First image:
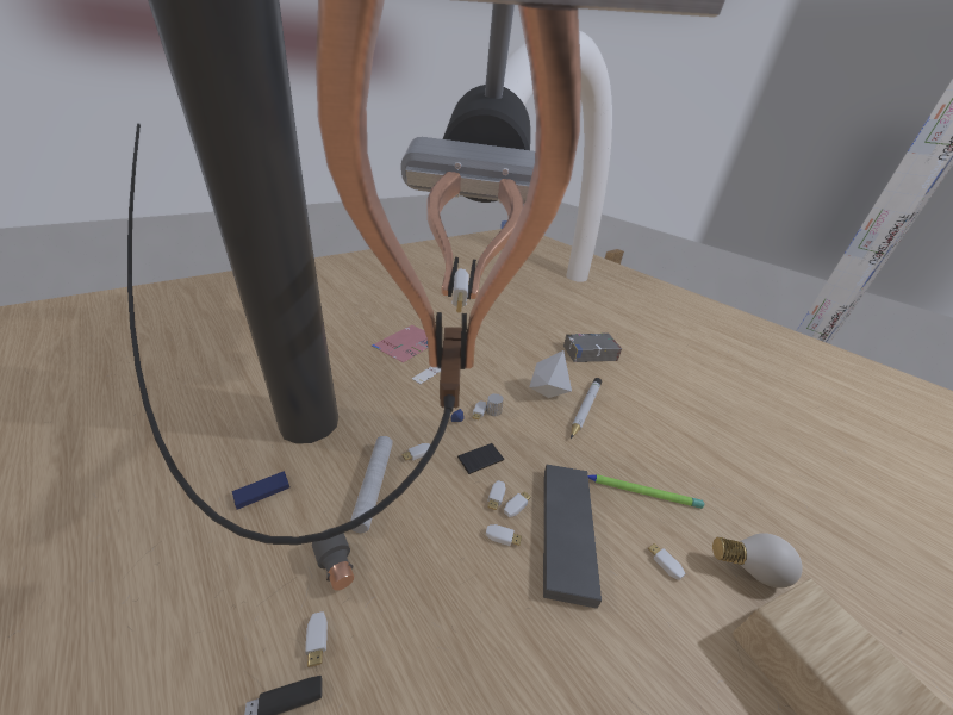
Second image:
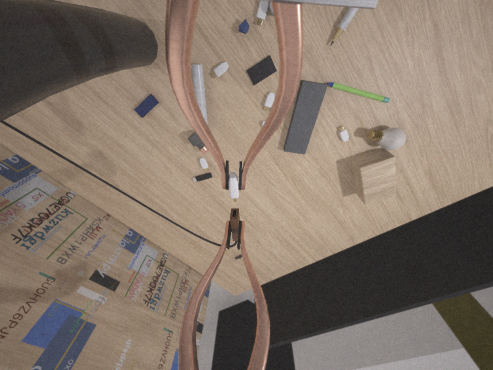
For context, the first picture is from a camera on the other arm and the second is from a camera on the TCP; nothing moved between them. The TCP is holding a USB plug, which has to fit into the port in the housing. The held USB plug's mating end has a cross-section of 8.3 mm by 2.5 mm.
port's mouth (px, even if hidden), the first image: (453, 338)
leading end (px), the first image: (459, 306)
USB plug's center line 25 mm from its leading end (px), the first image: (461, 278)
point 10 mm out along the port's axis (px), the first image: (453, 325)
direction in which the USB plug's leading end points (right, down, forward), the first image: [-0.01, 0.72, -0.69]
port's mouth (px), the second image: (234, 213)
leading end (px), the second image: (235, 198)
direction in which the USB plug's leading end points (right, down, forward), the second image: [0.02, 0.70, 0.71]
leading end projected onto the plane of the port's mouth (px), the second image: (236, 215)
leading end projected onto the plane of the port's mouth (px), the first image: (458, 334)

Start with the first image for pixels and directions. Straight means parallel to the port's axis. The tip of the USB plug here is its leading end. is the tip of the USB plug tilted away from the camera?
yes

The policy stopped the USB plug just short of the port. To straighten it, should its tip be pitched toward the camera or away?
Its tip should be pitched toward the camera.

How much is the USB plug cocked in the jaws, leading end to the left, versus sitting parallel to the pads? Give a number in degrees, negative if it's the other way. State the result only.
-5

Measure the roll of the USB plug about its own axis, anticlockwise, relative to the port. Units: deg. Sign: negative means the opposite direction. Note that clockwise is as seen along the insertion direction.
5

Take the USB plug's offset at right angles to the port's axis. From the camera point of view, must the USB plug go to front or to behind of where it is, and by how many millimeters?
To behind, 2.8 mm

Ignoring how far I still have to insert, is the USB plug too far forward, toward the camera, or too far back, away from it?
It's too far forward.
